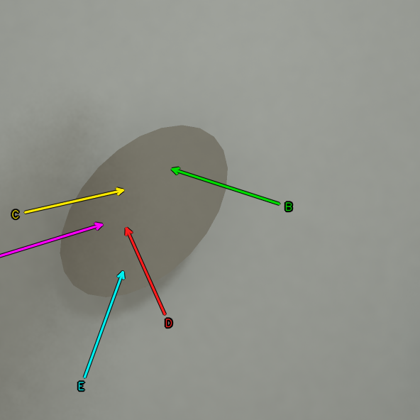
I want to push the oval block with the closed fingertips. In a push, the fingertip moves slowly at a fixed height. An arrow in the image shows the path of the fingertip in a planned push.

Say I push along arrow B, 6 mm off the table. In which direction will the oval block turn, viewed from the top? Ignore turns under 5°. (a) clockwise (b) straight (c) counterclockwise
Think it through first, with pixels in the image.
The push goes from (278, 203) to (172, 169).
In the image, it goes mostly left.
The center of mass is at (144, 211).
The push's line passes above the center of mass.
Pushing left, above the center of mass, turns it counterclockwise.
Answer: c
